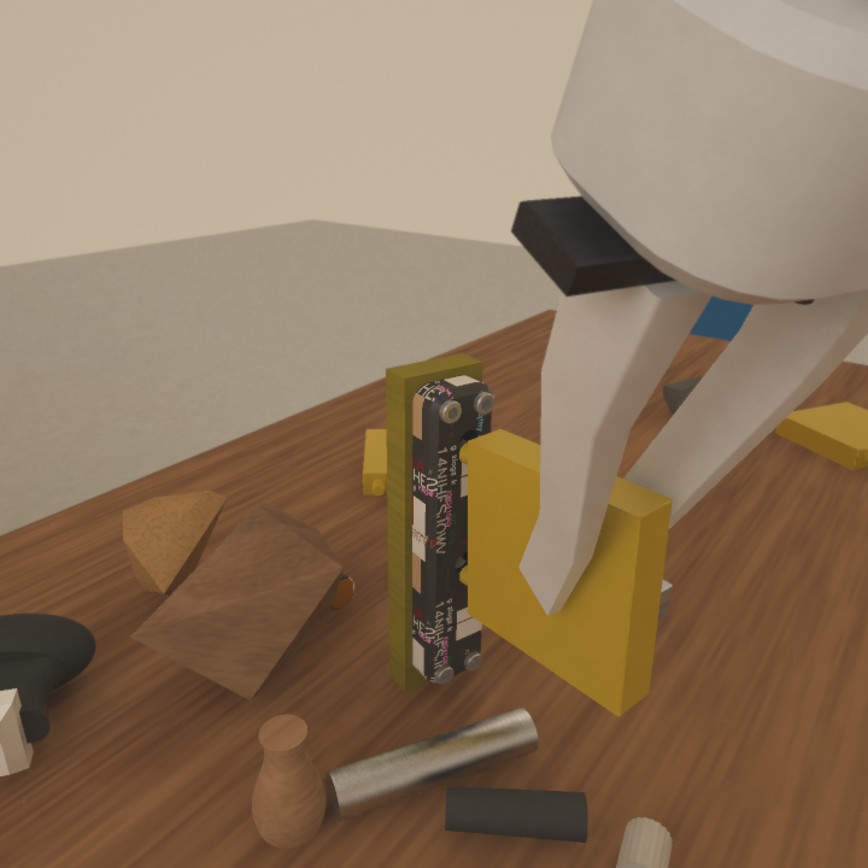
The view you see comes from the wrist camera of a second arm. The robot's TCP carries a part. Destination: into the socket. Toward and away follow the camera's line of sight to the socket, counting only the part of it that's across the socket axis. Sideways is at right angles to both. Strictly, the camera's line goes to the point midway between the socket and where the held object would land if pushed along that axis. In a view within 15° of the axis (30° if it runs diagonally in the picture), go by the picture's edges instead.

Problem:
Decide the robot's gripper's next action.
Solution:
Swing the part's back end 5° down in the image and 3° toward the camera, pivoting on its leading end. Move the part 2.7 mm up in the image. Then guide it straight in.

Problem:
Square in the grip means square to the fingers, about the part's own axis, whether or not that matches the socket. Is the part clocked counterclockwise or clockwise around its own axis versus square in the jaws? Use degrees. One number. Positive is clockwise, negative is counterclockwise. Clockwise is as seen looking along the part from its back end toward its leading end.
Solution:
0

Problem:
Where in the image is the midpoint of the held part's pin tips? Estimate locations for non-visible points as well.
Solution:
(465,514)

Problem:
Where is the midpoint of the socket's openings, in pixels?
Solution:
(467,505)

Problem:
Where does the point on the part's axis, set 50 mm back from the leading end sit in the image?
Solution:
(592,584)

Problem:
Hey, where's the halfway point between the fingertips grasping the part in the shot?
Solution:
(570,577)

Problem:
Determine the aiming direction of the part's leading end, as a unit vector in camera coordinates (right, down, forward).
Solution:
[-0.64, -0.29, 0.71]

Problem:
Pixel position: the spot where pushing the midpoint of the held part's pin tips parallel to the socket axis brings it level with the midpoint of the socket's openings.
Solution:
(462,512)
